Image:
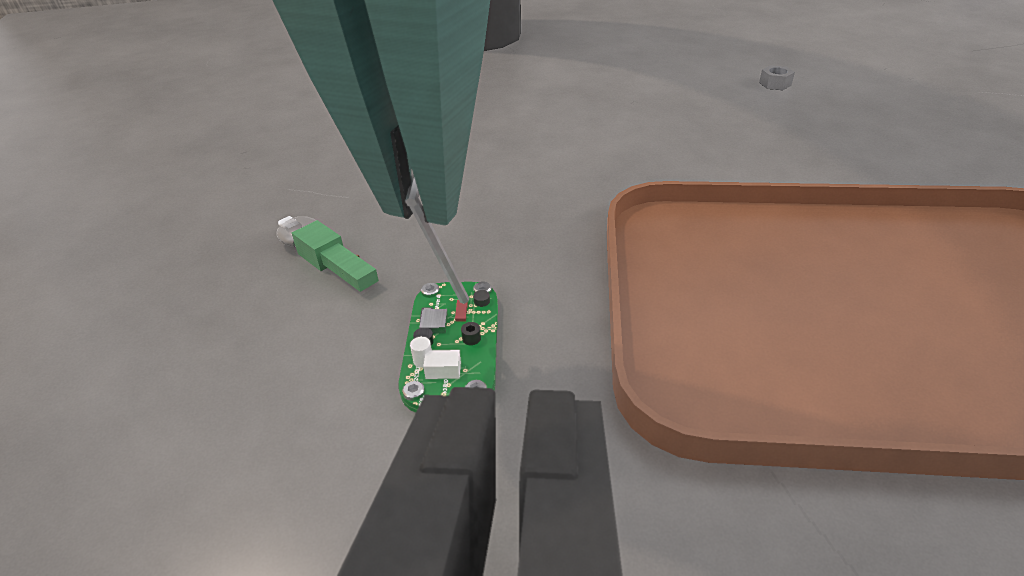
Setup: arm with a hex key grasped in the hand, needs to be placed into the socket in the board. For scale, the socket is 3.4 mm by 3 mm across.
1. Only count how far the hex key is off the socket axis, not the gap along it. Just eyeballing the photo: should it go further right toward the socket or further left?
It should go further right.
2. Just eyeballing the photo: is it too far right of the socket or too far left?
It's too far left.
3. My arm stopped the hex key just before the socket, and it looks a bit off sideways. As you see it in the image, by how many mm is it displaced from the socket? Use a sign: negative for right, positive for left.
+0.8 mm
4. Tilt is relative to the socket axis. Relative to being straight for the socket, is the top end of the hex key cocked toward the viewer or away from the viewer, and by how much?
Toward the viewer, 6°
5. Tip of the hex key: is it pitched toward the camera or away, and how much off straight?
Away, 6°
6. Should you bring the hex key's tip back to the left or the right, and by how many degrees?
The left, 15°
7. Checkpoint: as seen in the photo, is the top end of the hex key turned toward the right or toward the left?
left
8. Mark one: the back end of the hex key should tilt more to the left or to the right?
right
